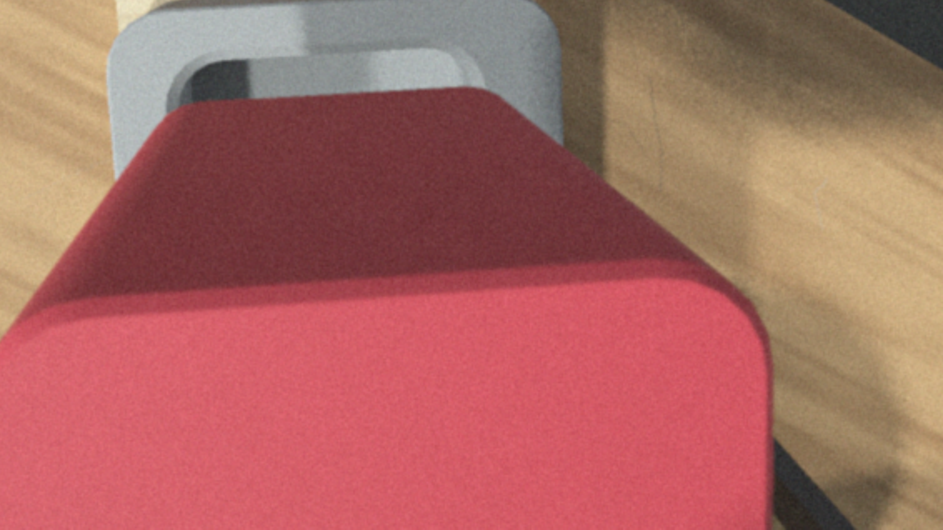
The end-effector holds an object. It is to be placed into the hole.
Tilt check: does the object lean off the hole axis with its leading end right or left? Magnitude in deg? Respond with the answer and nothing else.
0 deg
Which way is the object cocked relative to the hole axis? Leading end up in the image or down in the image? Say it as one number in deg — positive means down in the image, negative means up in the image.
0
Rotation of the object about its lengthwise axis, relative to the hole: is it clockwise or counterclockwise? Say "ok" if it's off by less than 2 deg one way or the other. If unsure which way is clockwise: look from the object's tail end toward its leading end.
ok
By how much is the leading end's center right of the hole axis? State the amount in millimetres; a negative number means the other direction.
0.0
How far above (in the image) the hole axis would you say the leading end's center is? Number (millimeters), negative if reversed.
0.4
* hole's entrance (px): [331, 172]
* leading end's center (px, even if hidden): [341, 238]
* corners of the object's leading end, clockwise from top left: [149, 110], [514, 88], [521, 358], [171, 384]
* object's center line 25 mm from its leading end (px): [353, 322]
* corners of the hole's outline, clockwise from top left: [173, 64], [473, 47], [481, 275], [191, 295]
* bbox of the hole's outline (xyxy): [173, 47, 481, 295]
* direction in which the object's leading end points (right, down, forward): [-0.06, -0.15, 0.99]
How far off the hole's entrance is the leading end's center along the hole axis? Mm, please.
Hard to tell from nearly end-on: about 19 to 35 mm. A look from the side would help.
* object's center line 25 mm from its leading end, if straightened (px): [353, 323]
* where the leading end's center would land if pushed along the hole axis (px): [331, 170]
